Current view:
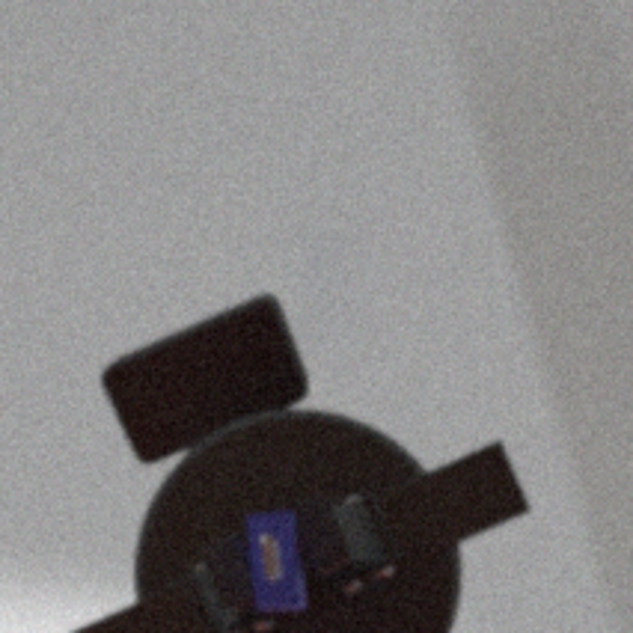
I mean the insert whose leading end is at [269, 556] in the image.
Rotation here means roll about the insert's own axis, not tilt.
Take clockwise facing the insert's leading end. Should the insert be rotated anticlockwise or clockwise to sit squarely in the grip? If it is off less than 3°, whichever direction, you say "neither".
anticlockwise
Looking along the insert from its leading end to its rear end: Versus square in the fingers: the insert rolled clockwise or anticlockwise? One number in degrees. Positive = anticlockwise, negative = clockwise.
-17
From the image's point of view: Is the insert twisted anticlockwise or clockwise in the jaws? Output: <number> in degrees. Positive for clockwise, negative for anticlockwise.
17
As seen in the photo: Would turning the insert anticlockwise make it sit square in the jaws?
yes
